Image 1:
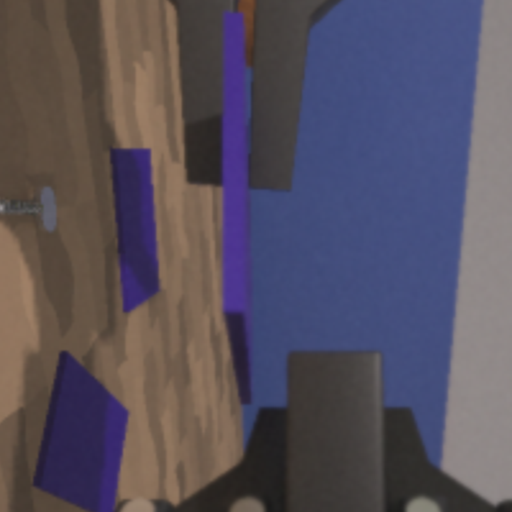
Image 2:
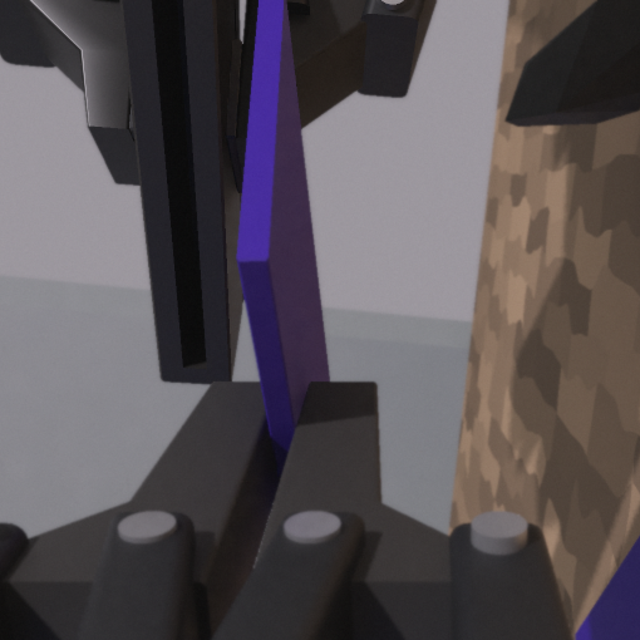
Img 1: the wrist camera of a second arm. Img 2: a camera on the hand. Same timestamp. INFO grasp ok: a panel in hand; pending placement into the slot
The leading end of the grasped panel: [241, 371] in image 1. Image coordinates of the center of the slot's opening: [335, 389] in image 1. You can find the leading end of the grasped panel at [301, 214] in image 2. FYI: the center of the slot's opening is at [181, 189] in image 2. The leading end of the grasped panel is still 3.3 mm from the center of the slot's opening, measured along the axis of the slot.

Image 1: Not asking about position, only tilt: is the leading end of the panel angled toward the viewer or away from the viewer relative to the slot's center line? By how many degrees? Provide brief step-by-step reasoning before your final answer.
Leading end at [241, 371]
30 mm back along its center line: [241, 215]
If it were straight, that would be at [245, 209]
The difference has a component of 4.8 px away from the viewer
At about 2.15 px/mm, that's 4.8 / 2.15 = 2.2 mm
Its rear end leans asin(2.2 / 30) = 4° that way, so its leading end points toward the viewer
Answer: Toward, 4°
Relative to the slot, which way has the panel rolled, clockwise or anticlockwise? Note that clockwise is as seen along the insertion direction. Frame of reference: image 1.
Anticlockwise
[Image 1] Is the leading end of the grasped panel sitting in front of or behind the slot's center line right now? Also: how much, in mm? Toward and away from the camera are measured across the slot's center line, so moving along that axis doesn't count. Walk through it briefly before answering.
Image 1: leading end at [241, 371], slot at [335, 389]
Image 2: leading end at [301, 214], slot at [181, 189]
Let g be the gap along the axis, d the offset away from image 1's camera, and s the offset to the right in image 1
s ≈ -16.4 mm
In image 1 it looks 3.2 mm out along the axis: 0.99 g - 0.12 d - 0.01 s = 3.2
In image 2 it looks -1.1 mm out along the axis: 0.59 g + 0.77 d + 0.25 s = -1.1
Solving: g = 3.2 mm, d = 1.4 mm
Answer: Behind, 1.4 mm
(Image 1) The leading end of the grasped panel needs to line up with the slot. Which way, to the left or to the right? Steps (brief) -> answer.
Leading end at [241, 371], slot at [335, 389]
Gap along the axis ≈ 3.3 mm
Pushed straight in, it lands at [241, 389]
Its miss has a component of 93.9 px to the left
Scale that way ≈ 5.74 px/mm
Offset = 93.9 / 5.74 = 16.4 mm
Answer: Right
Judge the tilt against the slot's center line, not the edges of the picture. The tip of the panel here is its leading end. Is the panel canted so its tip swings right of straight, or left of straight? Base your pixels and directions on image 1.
Right
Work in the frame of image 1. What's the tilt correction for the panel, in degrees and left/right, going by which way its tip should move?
2° left
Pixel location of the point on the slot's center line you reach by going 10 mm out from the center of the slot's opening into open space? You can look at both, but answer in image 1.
[335, 333]
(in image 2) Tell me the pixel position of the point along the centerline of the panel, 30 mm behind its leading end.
[295, 379]
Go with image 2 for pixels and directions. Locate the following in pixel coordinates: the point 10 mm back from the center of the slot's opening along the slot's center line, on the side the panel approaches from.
[171, 234]
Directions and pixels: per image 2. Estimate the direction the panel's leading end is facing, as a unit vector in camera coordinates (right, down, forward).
[-0.06, -0.79, 0.61]
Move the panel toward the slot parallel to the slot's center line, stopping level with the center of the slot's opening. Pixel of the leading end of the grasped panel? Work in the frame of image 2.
[302, 200]
